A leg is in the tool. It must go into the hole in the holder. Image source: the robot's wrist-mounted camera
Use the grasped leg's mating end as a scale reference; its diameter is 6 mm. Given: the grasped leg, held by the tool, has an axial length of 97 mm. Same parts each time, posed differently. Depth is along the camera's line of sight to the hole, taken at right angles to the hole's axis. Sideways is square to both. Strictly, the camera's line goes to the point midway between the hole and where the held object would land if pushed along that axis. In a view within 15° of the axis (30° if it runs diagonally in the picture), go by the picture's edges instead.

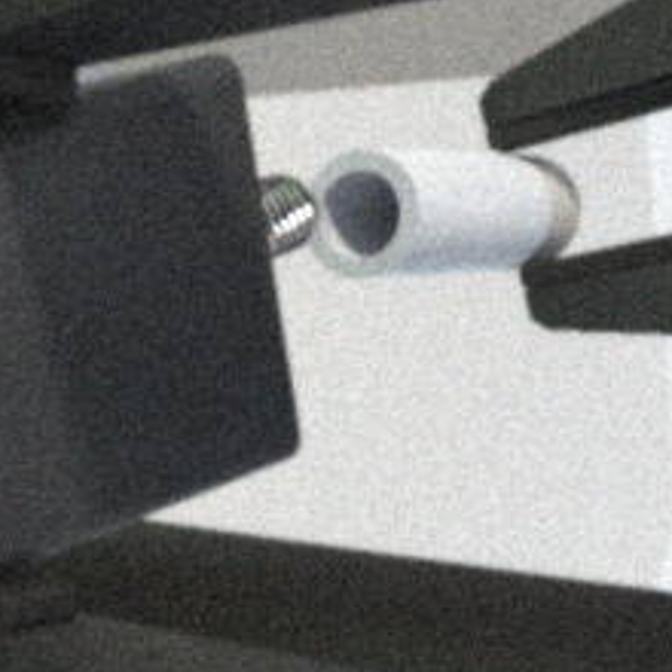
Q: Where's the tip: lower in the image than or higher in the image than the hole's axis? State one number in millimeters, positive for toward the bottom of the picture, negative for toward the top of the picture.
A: -0.4
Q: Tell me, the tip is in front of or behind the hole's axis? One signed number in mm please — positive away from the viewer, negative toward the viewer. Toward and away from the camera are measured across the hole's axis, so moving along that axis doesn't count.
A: -0.2
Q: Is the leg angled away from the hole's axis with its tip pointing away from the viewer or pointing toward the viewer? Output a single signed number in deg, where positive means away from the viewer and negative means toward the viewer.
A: -0.2
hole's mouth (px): (358, 215)
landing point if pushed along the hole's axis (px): (361, 210)

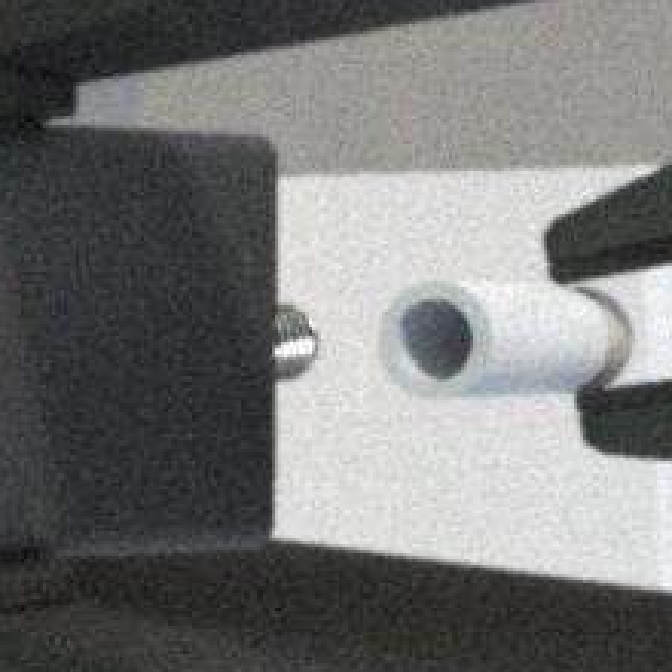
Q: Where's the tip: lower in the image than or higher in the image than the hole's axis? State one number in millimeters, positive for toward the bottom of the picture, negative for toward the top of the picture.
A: 0.2
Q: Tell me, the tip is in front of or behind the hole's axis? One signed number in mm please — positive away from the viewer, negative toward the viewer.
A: 0.0
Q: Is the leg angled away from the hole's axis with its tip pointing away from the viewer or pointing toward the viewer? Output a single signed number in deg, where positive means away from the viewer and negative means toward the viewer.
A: 0.1
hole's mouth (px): (432, 340)
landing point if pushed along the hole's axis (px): (433, 342)

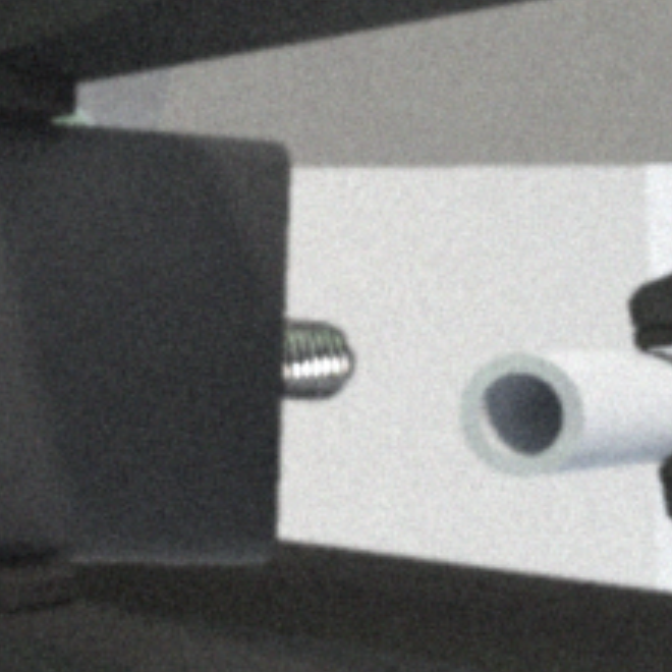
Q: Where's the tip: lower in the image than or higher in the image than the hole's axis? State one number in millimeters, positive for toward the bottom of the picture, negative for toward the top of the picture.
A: -4.7
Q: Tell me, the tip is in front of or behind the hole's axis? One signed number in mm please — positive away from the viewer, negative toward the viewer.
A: 2.3
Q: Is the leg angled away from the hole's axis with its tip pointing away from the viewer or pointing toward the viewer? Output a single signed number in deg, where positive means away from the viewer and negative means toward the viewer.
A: -5.2
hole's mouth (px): (519, 415)
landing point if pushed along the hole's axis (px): (488, 358)

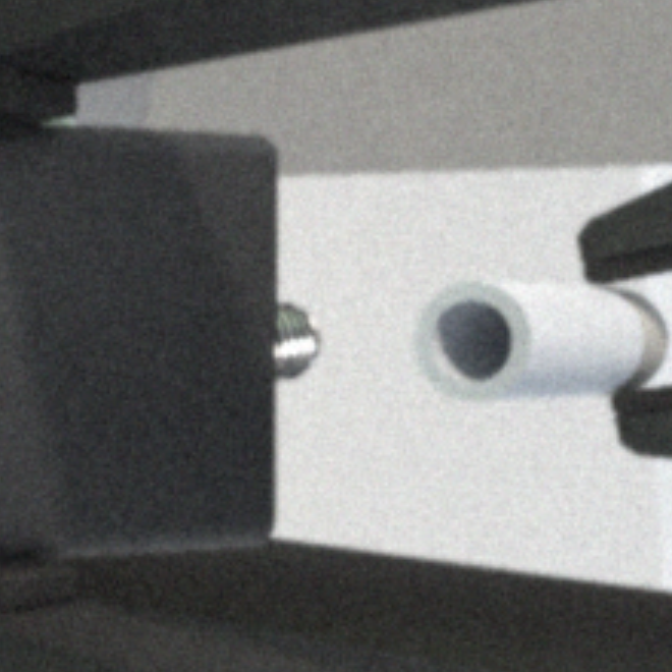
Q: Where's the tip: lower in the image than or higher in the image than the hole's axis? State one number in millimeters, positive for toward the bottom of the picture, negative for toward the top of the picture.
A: 0.0
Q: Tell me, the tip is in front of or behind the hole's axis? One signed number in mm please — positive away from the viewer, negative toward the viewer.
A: 1.9
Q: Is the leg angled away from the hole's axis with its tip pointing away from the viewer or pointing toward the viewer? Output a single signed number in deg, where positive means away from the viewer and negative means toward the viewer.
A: 0.0
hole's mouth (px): (470, 341)
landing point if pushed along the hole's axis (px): (448, 341)

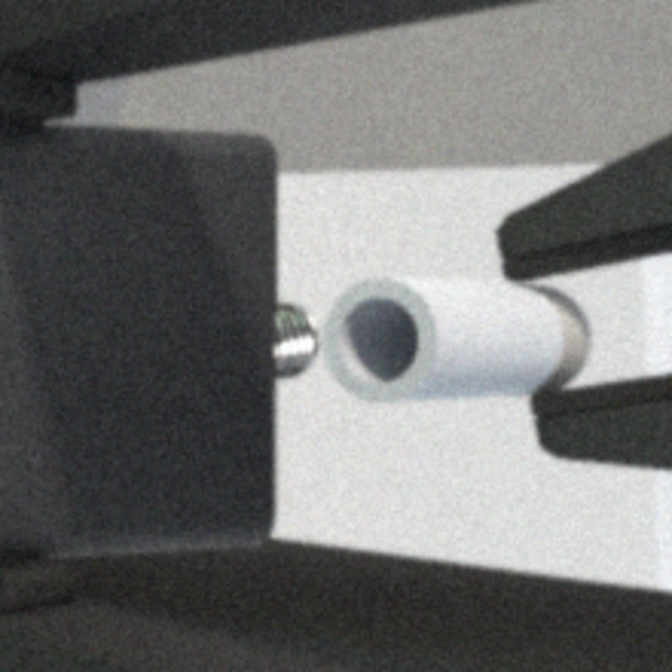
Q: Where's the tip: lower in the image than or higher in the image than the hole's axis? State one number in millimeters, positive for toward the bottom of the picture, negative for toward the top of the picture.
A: 0.0
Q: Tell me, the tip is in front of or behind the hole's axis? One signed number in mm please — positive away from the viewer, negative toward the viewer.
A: -0.1
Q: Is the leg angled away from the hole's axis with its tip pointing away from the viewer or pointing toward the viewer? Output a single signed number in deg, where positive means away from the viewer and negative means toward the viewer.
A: 0.1
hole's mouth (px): (378, 340)
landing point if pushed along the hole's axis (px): (378, 340)

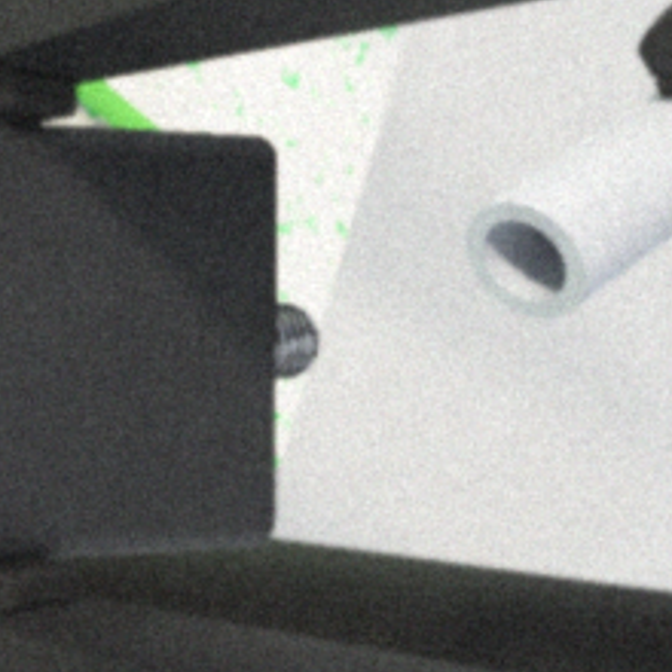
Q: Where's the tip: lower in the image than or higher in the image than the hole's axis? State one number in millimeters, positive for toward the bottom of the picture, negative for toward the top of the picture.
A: -5.0
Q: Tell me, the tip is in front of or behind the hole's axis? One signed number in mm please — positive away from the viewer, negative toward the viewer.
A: 2.7
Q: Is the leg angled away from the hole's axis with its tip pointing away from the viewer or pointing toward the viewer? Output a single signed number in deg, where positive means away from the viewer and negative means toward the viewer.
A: 26.2
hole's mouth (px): (523, 261)
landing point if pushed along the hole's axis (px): (460, 225)

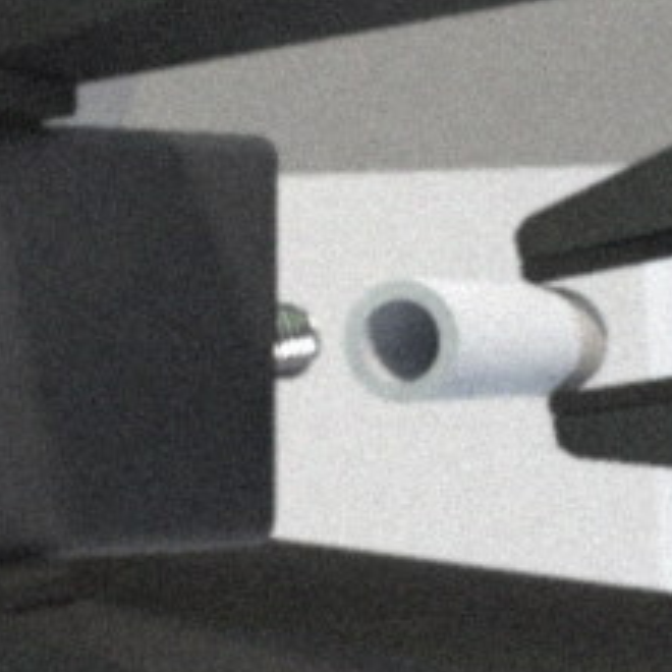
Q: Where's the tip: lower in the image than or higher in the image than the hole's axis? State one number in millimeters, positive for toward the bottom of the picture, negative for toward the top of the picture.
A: 0.0
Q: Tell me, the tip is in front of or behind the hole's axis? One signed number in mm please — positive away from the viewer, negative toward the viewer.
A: 0.0
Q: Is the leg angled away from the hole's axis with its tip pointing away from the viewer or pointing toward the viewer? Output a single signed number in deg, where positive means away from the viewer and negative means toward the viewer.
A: 0.0
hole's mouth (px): (399, 341)
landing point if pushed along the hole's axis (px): (399, 341)

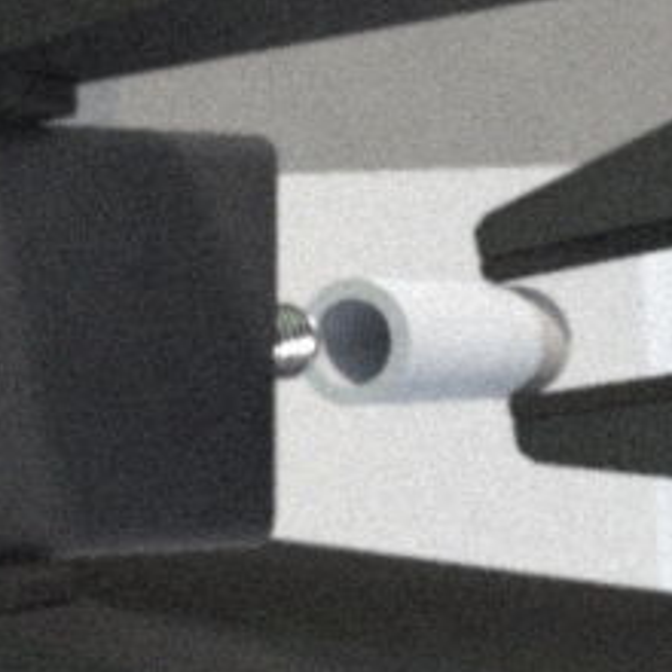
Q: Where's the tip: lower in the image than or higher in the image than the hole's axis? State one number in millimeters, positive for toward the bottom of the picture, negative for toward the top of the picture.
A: -0.1
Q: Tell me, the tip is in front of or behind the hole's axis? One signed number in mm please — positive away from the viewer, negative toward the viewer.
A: 0.2
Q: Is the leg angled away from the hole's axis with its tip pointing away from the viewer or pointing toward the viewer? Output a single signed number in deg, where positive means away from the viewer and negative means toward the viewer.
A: 0.0
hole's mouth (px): (350, 342)
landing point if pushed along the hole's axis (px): (349, 341)
